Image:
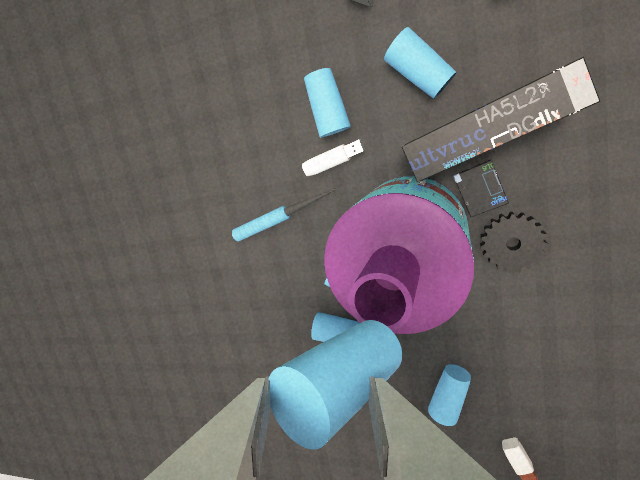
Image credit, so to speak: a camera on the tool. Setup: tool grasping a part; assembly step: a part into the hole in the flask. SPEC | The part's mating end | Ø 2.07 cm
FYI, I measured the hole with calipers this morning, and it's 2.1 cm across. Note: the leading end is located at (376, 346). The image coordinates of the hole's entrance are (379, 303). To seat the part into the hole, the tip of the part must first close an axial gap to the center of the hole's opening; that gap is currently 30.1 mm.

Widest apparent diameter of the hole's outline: 53 px
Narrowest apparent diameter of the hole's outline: 46 px
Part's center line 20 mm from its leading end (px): (340, 374)
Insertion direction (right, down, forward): [0.32, -0.27, 0.91]
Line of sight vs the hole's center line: 27°
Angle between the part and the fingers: 40°
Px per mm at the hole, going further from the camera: 2.2
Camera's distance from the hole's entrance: 15.7 cm
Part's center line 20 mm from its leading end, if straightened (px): (364, 383)
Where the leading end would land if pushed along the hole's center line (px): (390, 307)
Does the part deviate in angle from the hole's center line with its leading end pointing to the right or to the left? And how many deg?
Right, 21°
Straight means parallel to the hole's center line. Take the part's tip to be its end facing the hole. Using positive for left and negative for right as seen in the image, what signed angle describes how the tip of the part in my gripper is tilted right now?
-21°
